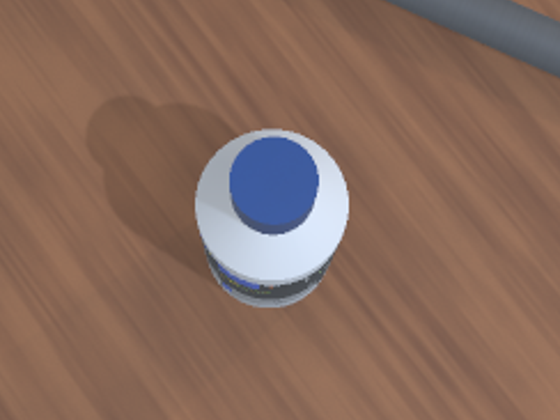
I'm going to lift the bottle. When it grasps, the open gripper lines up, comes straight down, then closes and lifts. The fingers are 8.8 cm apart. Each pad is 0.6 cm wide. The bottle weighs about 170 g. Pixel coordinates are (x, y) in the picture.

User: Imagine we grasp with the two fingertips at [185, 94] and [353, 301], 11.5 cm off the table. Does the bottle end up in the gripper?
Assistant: Yes
